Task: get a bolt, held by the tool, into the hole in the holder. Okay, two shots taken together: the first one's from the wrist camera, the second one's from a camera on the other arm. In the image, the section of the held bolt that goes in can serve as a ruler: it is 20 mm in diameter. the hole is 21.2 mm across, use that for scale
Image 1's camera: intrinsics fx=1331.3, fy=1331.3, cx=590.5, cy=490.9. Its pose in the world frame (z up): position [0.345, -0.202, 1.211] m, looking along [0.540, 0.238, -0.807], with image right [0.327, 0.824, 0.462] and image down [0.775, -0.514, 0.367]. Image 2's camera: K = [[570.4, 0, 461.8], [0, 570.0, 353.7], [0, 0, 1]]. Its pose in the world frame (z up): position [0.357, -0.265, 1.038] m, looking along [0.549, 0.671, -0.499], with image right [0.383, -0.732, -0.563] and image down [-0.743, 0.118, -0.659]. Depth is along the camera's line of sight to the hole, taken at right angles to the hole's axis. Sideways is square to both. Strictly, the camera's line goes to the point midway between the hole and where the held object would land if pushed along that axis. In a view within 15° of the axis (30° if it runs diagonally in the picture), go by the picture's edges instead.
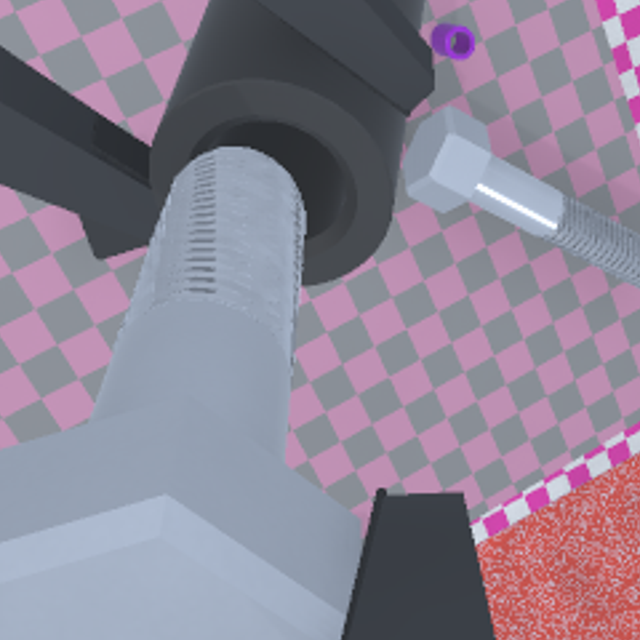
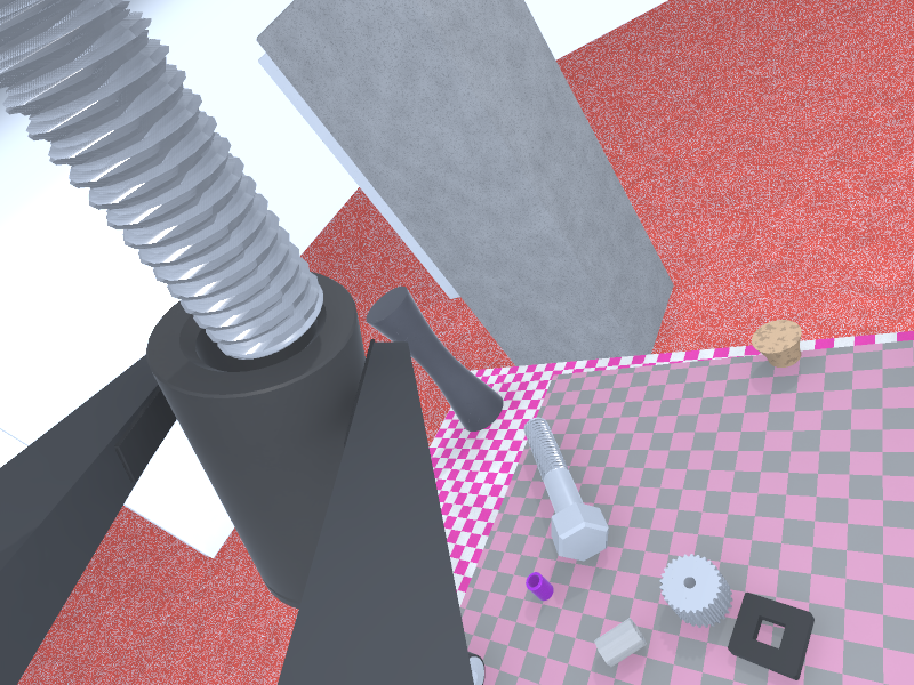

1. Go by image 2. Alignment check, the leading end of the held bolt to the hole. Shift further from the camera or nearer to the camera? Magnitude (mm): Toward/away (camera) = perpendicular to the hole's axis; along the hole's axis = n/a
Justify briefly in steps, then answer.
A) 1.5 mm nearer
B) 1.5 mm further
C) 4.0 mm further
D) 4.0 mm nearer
Image 2: tip at (273, 318), hole at (254, 323)
Image 1: tip at (238, 210), hole at (272, 191)
Let g be the gap along the axis, d the offset away from image 2's camera, and s the offset to the right in image 2
s ≈ 3.2 mm
In image 2 it looks -0.1 mm out along the axis: 0.82 g + 0.58 d - 0.01 s = -0.1
In image 1 it looks -4.0 mm across the axis (right is positive): 1.0 d - 0.01 s = -4.0
Solving: g = 2.7 mm, d = -4.0 mm
Answer: C
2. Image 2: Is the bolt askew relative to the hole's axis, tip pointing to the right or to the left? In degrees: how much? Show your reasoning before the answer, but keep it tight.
Tip at (273, 318)
30 mm back along its center line: (155, 163)
If it were straight, that would be at (219, 144)
The difference has a component of 67.7 px to the left
At about 7.92 px/mm, that's 67.7 / 7.92 = 8.5 mm
Its rear end leans asin(8.5 / 30) = 16° that way, so its tip points to the right
Answer: Right, 16°
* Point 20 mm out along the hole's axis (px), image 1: (250, 271)
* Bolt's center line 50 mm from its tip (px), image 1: (208, 349)
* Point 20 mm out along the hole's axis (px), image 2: (219, 221)
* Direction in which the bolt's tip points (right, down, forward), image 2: [0.29, 0.65, 0.70]
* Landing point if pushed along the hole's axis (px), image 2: (277, 330)
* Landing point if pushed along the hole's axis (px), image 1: (241, 200)
